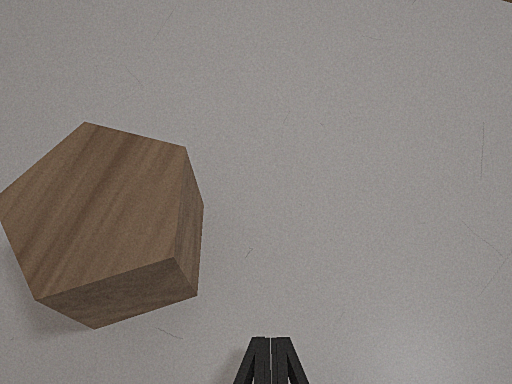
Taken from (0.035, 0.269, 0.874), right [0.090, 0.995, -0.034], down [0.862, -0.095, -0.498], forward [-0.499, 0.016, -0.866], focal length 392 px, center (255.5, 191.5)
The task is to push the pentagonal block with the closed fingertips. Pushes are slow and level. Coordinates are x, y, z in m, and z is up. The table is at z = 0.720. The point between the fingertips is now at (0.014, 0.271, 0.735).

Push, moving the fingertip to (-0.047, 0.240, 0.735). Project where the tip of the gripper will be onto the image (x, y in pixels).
(177, 195)

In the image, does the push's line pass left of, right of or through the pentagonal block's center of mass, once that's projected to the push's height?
Right of it

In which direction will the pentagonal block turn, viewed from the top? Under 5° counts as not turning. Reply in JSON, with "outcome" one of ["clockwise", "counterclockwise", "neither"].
{"outcome": "counterclockwise"}

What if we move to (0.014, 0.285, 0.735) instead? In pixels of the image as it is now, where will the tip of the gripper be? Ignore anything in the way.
(309, 341)

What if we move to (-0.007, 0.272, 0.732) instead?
(266, 285)

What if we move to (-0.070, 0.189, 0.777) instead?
(7, 93)

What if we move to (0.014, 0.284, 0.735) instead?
(308, 342)
